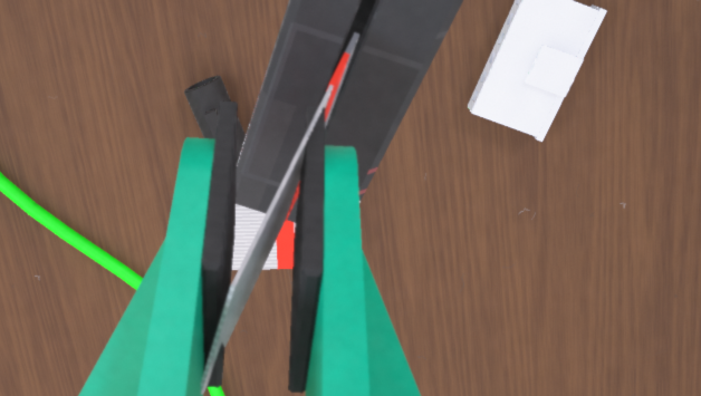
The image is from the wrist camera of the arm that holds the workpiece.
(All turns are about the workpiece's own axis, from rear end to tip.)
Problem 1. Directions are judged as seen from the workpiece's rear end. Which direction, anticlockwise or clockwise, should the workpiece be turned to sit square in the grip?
anticlockwise
